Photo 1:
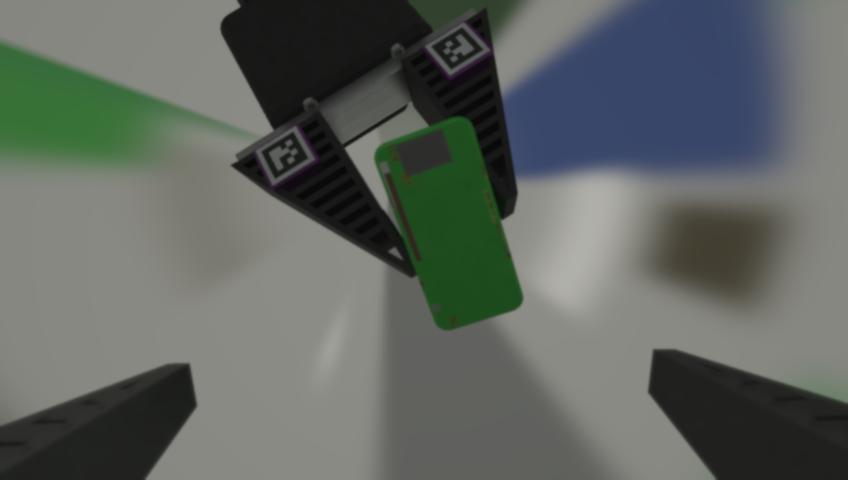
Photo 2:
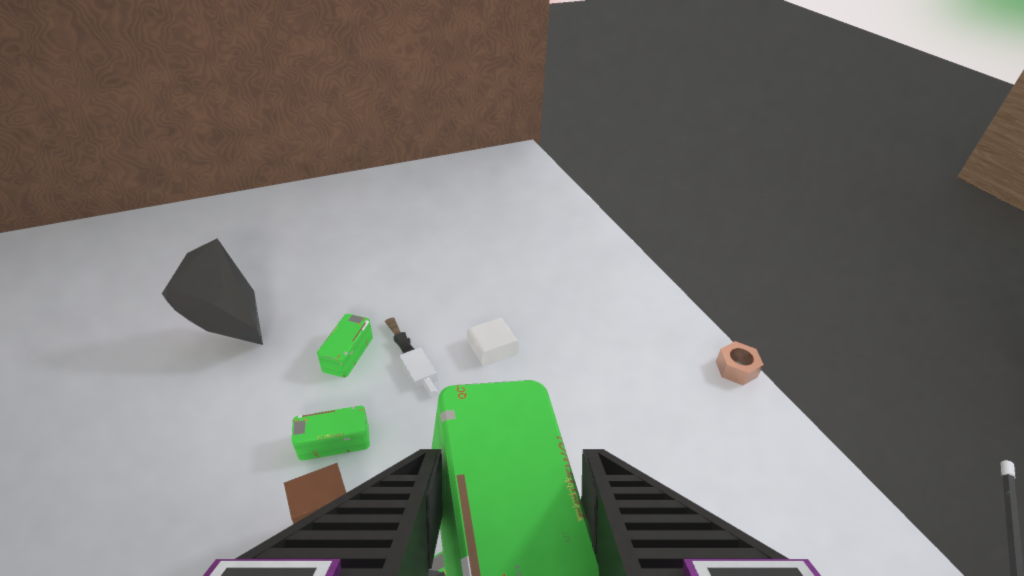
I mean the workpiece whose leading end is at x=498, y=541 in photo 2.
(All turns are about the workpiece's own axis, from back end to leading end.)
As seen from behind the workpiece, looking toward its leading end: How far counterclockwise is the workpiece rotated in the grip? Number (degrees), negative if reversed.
12

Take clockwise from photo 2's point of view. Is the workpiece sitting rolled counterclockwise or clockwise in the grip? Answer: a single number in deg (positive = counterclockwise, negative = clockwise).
12

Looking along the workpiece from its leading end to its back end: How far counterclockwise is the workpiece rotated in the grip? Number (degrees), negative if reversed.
-12

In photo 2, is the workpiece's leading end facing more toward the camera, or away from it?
away

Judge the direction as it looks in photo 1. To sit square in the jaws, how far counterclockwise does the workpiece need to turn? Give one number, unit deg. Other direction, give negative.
12
